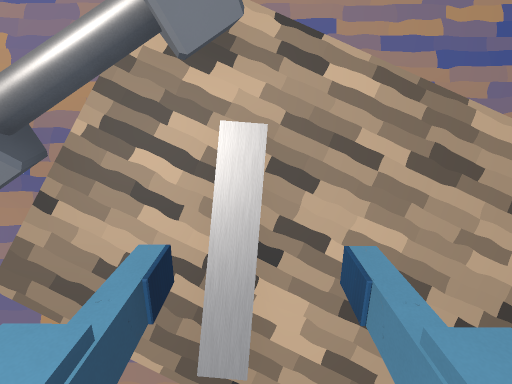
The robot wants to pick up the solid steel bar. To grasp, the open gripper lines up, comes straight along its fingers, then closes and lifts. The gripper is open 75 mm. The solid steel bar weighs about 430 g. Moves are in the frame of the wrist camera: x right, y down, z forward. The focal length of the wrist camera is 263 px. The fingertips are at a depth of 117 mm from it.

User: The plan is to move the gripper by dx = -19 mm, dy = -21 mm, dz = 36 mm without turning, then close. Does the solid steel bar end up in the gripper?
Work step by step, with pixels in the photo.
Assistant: Open fingertips: (159, 210) and (288, 211)
Their height above the table: 11 mm
Way in: clear.
The fingers overlap it by 6 mm from their tips.
Width at the pads: 27 mm
Once gripped, the pads press on it head-on.
Weight: about 430 g
Center of mass: (234, 245)
The pads can hold that.
Answer: Yes.

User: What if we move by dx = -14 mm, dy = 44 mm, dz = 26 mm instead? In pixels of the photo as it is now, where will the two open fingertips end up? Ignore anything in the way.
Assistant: (161, 331) and (299, 332)

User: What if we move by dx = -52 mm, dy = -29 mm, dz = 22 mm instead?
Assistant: (87, 197) and (229, 198)
